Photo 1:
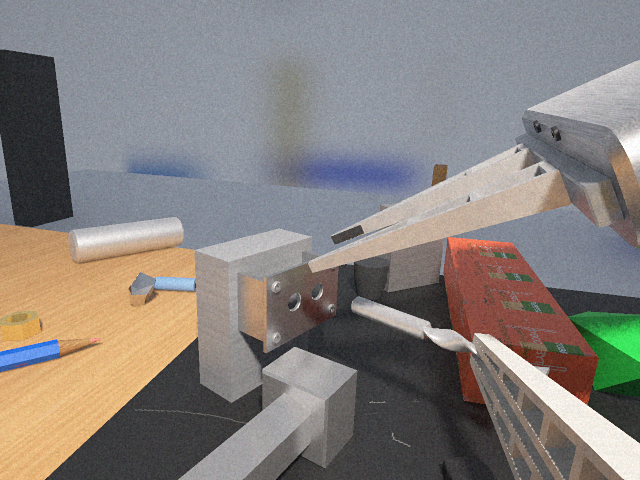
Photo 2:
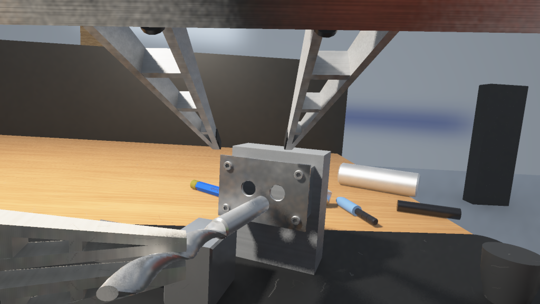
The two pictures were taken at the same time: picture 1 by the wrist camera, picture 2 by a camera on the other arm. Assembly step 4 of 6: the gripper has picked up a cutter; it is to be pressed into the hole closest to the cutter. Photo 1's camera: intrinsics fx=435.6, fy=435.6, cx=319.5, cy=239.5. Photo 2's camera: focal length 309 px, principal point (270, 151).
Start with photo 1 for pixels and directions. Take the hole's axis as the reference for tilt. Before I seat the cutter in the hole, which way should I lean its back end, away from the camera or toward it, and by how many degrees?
Away from the camera, by 3 degrees.
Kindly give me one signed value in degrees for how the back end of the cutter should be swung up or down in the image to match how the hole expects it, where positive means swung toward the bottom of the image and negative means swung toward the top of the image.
-2°
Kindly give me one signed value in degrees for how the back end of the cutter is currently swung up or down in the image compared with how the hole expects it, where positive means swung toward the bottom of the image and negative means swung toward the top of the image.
+2°
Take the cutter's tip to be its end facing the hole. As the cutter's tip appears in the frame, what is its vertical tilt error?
Tip tilted up
